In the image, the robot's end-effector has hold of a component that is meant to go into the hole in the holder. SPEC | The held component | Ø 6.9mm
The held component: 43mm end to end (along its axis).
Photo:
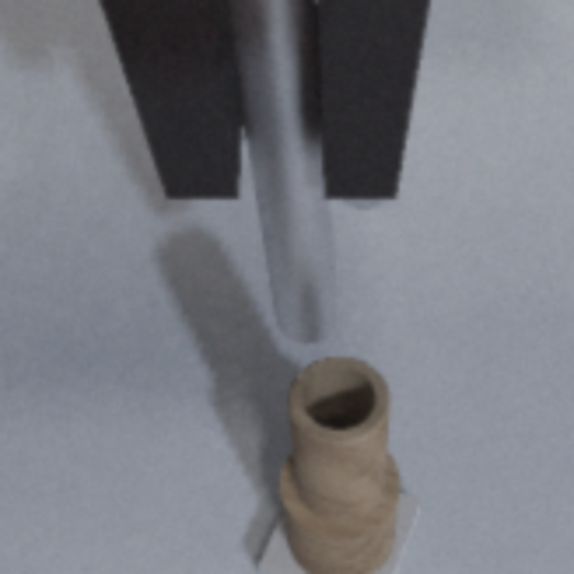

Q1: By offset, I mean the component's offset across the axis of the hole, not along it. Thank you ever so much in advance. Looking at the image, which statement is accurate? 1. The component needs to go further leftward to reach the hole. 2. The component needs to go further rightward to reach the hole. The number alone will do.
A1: 2
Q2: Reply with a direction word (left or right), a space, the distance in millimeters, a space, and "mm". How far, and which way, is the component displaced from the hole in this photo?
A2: left 3 mm
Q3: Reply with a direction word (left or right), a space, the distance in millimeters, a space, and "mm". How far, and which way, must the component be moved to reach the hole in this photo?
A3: right 3 mm
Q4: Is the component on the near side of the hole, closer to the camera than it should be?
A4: No
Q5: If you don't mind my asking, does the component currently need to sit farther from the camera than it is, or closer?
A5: closer
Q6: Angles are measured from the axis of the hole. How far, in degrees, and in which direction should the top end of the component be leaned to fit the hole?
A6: 2° to the right
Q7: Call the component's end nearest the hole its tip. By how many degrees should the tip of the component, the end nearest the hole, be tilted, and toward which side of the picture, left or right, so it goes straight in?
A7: 2° to the left
